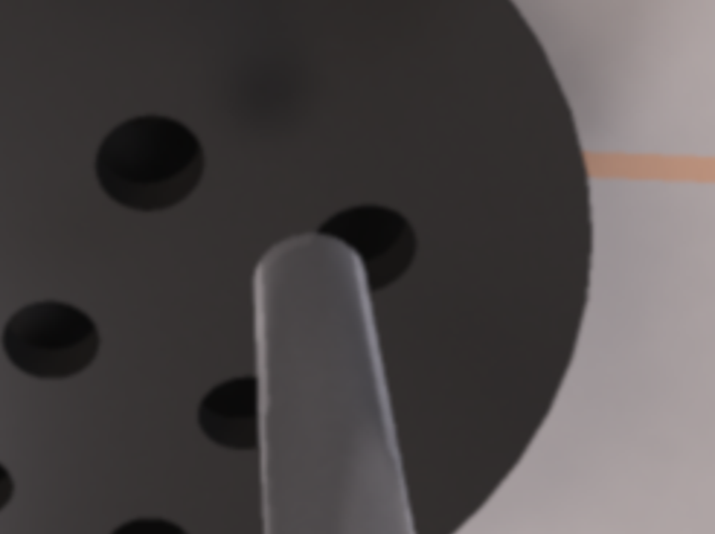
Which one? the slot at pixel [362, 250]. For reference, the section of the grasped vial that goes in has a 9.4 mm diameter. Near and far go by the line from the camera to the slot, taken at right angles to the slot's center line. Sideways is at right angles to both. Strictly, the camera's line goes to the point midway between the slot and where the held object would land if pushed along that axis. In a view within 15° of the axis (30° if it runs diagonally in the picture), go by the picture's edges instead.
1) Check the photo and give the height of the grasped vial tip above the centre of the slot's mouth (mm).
17.6 mm
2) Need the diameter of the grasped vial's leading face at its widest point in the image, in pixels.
99 px
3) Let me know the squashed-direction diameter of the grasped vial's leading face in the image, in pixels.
84 px
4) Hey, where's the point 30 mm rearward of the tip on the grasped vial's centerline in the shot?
x=331, y=481
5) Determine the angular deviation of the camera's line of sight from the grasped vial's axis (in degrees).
28°
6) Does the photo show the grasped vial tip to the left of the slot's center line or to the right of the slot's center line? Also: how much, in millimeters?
Left, 5.3 mm
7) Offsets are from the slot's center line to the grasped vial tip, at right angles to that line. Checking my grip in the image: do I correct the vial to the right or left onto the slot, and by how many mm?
Right, 5.3 mm
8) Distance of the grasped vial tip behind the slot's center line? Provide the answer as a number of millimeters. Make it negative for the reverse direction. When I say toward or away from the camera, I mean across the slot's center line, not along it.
-10.6
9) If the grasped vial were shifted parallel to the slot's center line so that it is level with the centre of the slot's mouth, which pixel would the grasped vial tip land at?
x=286, y=178
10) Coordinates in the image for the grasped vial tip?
x=308, y=277
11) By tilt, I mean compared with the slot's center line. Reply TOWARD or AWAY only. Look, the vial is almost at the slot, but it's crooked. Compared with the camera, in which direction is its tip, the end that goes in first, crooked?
AWAY
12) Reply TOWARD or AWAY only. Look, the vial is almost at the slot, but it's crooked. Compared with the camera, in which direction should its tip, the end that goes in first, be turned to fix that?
TOWARD
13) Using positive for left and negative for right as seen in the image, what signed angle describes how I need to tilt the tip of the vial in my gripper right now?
3°
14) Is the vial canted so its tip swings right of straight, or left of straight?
Right
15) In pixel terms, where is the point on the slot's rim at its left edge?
x=309, y=264
